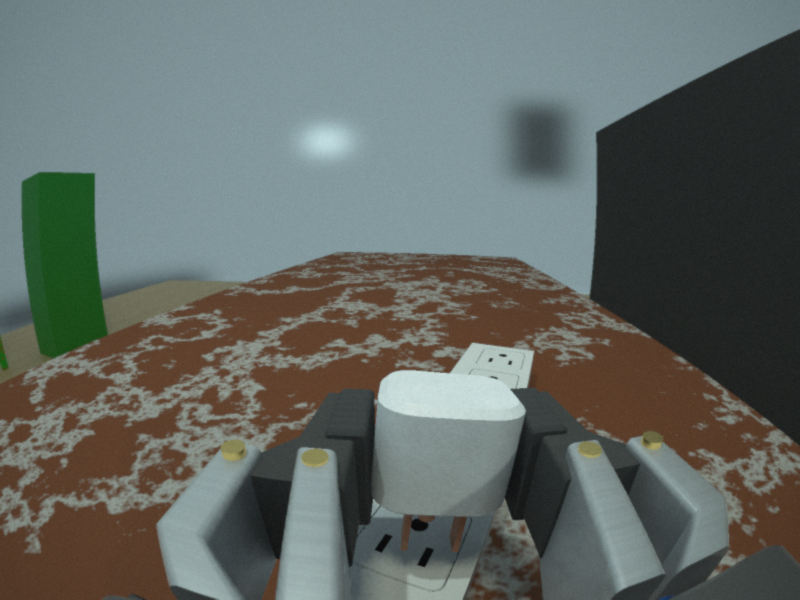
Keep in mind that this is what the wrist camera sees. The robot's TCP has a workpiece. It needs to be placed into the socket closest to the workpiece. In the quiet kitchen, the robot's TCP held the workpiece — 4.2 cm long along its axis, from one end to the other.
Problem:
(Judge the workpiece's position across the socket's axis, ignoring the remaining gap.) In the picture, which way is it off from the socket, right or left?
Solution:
right

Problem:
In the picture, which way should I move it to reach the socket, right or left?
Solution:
left

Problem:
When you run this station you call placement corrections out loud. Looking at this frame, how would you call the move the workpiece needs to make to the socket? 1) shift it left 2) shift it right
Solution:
1

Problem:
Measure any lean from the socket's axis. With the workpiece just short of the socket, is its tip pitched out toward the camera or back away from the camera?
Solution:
Out toward the camera

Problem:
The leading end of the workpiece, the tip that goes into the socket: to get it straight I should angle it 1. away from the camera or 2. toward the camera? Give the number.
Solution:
1

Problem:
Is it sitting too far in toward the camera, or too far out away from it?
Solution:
Too far in toward the camera

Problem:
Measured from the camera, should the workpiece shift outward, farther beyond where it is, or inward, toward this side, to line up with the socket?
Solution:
Outward

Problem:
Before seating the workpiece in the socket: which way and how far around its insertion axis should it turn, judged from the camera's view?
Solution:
clockwise 23.5°

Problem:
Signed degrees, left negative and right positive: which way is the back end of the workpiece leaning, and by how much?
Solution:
+4.0°

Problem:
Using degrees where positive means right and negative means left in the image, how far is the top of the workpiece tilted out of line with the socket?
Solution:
4.0°
